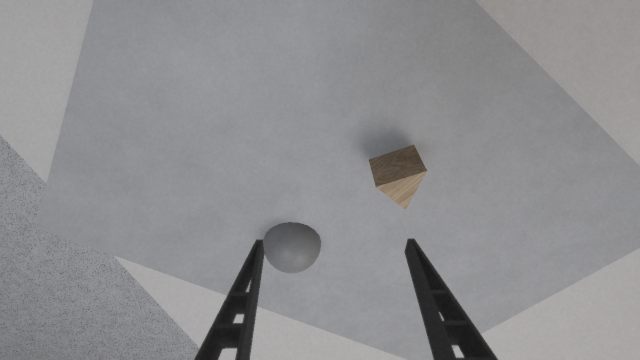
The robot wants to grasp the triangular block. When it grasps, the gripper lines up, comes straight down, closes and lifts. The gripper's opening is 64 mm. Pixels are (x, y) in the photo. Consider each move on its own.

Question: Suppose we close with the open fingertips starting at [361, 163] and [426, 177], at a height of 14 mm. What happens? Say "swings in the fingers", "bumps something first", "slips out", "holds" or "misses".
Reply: holds

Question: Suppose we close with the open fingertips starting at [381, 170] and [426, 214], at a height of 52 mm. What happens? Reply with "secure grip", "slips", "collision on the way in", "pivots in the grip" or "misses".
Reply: misses

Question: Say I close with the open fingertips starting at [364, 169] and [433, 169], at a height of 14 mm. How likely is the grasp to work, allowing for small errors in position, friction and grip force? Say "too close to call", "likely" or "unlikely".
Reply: likely
